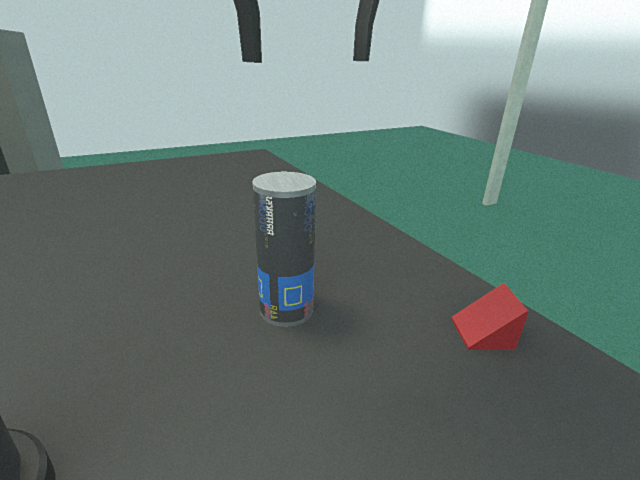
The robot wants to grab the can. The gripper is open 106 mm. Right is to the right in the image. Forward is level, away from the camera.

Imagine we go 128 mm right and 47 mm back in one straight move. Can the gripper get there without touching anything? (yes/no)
yes
